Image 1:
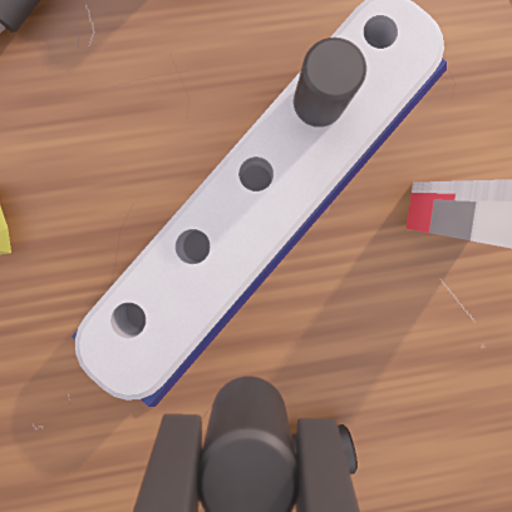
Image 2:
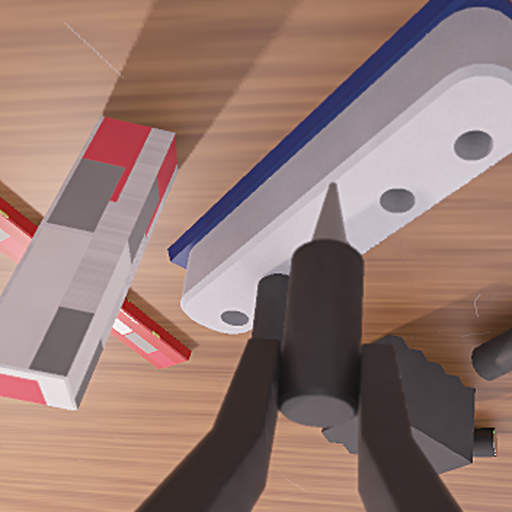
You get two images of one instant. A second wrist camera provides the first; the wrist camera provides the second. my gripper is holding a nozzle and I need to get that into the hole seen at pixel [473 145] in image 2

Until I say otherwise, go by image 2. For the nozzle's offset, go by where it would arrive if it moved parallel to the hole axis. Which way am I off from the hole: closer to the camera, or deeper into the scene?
Closer to the camera.
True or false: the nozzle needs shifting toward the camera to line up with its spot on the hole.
False
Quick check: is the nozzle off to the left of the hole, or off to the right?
It's off to the left.
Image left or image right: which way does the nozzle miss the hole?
Image left
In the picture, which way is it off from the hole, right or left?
left
